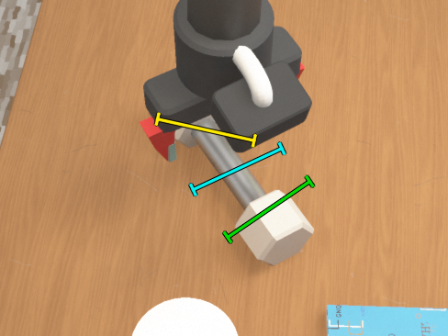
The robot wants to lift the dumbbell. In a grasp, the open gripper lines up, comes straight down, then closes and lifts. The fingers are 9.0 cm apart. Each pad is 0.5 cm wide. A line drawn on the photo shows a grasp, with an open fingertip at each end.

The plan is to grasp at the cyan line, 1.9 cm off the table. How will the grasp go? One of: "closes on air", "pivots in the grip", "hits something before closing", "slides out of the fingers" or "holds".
holds
